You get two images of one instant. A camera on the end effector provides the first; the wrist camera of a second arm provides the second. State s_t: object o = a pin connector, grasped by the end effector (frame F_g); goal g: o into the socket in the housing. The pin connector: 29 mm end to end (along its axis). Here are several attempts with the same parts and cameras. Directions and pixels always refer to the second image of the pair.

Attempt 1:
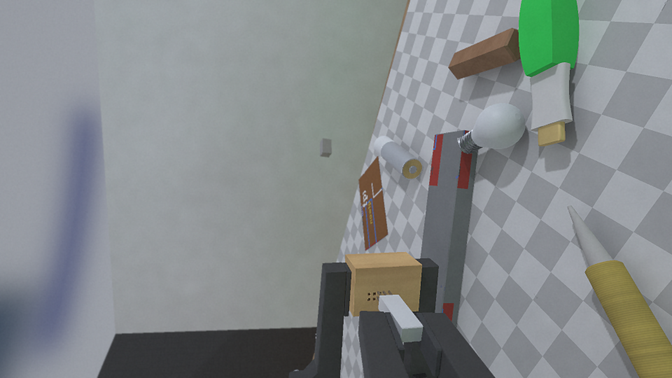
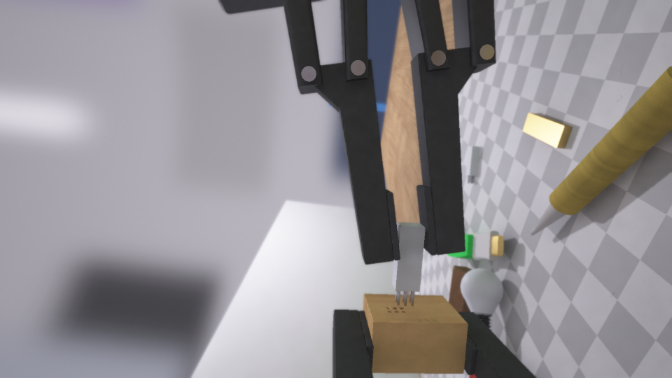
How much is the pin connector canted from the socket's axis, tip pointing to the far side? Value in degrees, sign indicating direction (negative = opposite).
2
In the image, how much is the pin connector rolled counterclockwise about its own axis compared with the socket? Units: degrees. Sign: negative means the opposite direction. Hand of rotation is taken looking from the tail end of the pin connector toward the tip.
-1
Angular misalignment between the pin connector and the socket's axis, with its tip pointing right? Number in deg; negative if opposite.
-1
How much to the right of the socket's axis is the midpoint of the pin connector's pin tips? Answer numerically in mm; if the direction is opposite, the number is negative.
2.8
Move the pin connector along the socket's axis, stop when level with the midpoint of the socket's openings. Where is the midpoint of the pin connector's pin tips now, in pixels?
[404, 307]
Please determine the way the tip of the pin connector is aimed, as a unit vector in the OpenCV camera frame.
[-0.05, 0.99, 0.14]

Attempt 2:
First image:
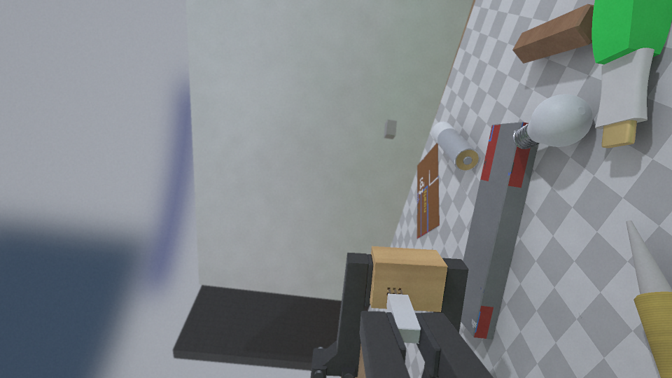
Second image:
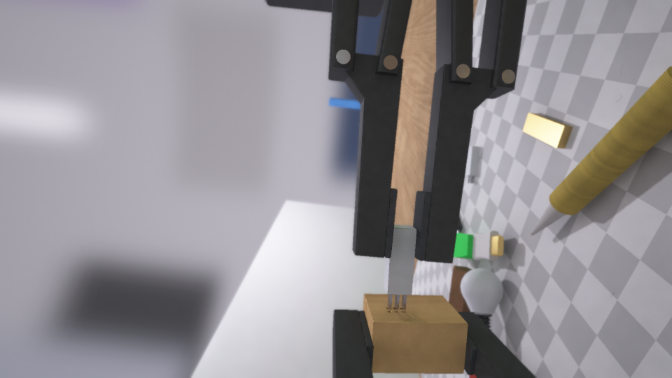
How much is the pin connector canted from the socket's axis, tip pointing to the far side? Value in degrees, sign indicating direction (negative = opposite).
0
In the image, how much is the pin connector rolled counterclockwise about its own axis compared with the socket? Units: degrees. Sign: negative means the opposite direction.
0
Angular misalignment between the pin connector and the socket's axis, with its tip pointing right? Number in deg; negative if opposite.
0
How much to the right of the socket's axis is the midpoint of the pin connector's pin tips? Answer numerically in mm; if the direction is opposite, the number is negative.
0.1
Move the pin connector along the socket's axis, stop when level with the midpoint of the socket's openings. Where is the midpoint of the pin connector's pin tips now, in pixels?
[396, 309]
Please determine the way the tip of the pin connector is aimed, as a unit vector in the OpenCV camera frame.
[-0.05, 0.99, 0.10]

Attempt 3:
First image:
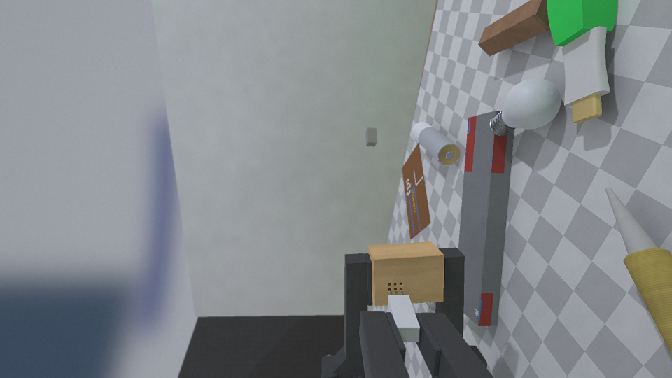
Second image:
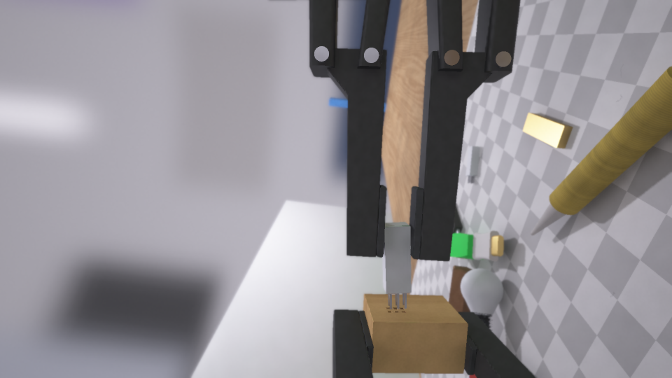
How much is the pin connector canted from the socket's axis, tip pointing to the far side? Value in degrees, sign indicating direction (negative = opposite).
2
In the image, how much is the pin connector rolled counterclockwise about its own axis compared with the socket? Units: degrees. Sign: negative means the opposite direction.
-1
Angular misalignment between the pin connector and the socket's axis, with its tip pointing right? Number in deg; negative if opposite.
5
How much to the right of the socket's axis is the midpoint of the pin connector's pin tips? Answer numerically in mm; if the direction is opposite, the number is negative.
0.4
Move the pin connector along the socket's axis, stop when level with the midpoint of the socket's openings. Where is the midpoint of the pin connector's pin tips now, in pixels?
[397, 312]
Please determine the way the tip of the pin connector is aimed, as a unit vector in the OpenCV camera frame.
[0.04, 0.99, 0.11]

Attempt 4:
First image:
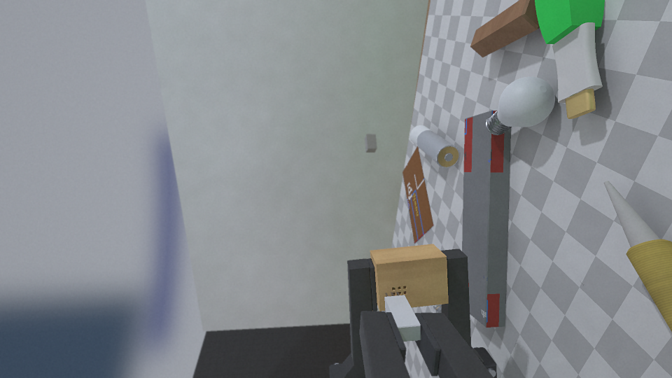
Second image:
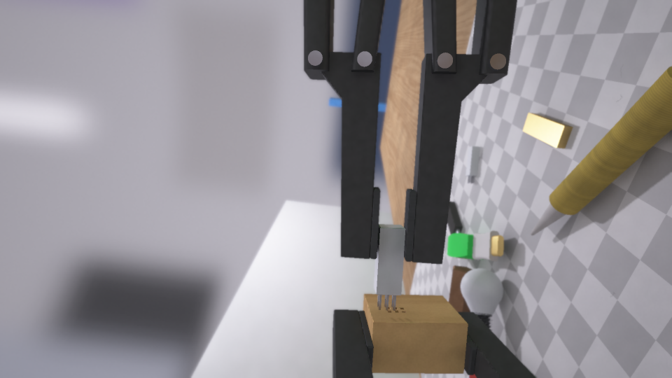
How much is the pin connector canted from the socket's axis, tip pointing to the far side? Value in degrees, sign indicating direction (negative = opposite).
0
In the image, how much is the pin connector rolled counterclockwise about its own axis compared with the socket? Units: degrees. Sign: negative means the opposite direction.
-1
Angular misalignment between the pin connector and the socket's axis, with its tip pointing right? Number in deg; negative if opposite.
0
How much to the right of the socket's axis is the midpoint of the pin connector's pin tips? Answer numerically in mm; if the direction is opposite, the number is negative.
-3.4
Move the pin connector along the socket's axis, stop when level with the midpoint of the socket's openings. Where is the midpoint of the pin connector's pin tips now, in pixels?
[385, 311]
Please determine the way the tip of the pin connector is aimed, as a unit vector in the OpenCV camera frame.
[-0.05, 0.99, 0.10]

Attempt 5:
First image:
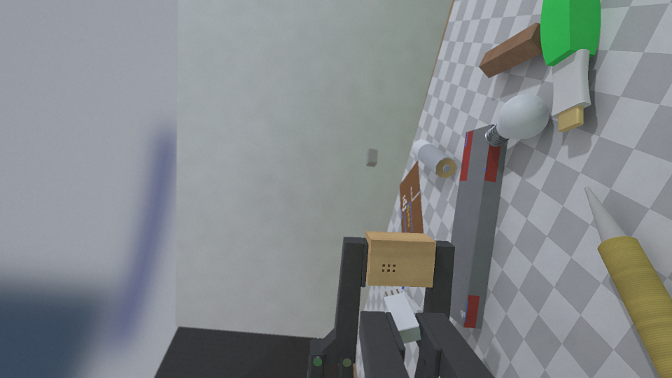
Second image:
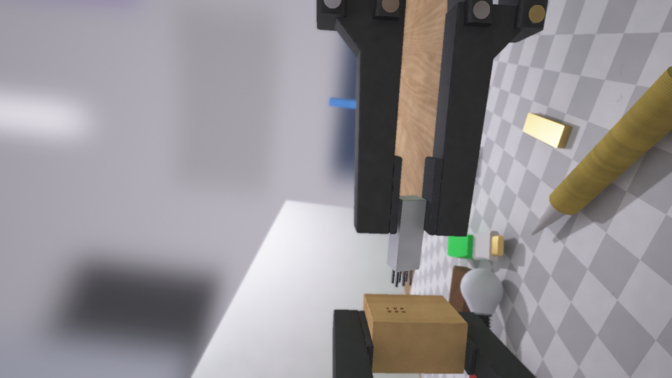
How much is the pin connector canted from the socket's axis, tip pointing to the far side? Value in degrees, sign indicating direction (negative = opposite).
6
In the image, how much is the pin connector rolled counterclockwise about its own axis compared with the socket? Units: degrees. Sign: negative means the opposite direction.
17
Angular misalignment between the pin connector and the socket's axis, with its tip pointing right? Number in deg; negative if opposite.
-2
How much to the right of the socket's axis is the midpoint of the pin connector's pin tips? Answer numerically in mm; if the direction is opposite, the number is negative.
1.1
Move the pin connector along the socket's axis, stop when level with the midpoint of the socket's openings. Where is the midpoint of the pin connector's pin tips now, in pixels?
[398, 319]
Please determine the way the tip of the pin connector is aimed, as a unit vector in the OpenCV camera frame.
[-0.05, 0.98, 0.21]
